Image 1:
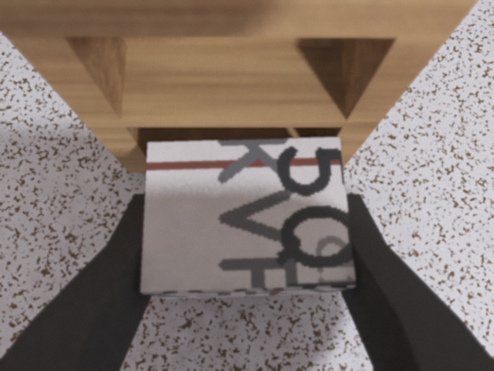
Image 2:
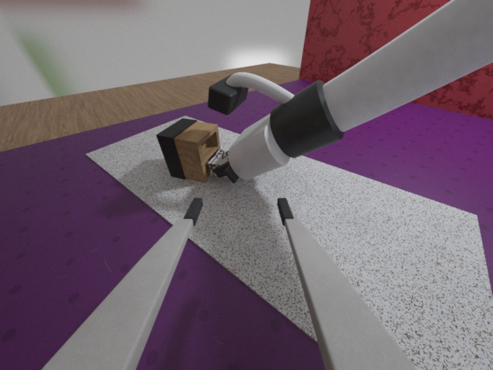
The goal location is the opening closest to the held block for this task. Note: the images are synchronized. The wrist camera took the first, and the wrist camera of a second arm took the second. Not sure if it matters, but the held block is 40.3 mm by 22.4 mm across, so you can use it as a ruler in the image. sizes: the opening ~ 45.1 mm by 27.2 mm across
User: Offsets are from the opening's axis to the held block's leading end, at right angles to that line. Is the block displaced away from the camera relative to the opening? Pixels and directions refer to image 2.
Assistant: Yes

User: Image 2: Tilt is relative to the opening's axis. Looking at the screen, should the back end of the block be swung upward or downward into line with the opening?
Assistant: downward

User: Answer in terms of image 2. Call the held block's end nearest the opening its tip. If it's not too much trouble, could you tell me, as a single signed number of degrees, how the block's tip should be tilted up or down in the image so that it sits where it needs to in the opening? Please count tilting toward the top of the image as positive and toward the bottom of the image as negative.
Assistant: +3°

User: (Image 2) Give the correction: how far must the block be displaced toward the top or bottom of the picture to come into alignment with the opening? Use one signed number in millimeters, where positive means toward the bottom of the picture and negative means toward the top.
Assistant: +2 mm

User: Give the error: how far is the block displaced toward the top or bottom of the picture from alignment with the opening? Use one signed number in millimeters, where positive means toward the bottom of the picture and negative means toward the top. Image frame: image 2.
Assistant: -2 mm

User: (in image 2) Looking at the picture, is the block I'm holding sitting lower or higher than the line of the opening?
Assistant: higher
